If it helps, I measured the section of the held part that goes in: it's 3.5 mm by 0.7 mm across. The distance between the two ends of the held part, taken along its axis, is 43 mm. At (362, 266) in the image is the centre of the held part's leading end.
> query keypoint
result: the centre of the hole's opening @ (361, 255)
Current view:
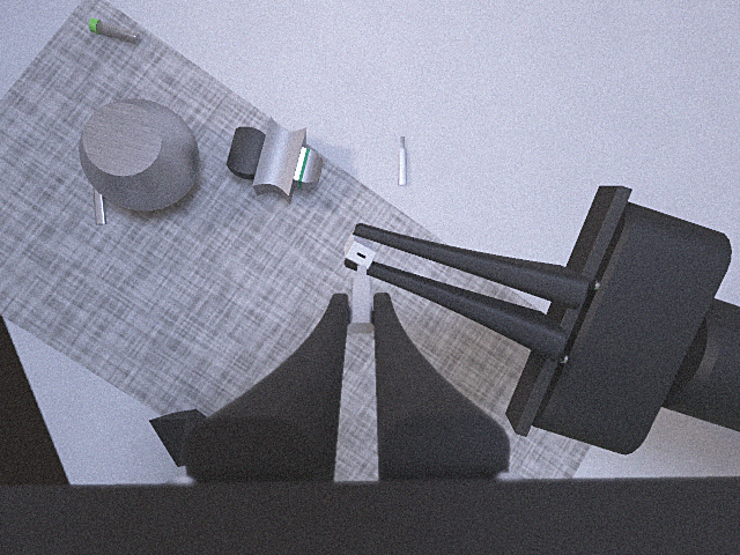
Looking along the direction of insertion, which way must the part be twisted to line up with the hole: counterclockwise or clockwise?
clockwise

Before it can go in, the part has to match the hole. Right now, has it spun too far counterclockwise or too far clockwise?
counterclockwise
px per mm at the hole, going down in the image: 2.4

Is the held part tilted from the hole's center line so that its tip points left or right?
right

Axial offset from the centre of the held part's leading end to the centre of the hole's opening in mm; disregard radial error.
Unclear from nearly end-on: probably 0 to 16 mm. A side view would settle it.

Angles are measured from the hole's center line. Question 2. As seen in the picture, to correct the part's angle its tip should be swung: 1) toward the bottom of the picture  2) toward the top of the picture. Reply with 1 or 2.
1

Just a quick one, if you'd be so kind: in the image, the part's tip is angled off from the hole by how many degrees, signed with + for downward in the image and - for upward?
-12°
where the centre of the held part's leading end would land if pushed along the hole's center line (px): (360, 259)

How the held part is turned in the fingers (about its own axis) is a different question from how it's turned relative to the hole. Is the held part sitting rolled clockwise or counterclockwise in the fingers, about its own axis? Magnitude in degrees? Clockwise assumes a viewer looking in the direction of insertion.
Hard to tell from this view: probably between 16 degrees clockwise and 16 degrees counterclockwise. I'd look again from closer, or from another side.

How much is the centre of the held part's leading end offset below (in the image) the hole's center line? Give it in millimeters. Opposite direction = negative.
+1.8

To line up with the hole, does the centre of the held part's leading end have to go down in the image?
no
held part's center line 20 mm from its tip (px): (361, 290)
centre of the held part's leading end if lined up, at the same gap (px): (363, 261)
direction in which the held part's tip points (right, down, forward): [-0.01, -0.46, 0.89]
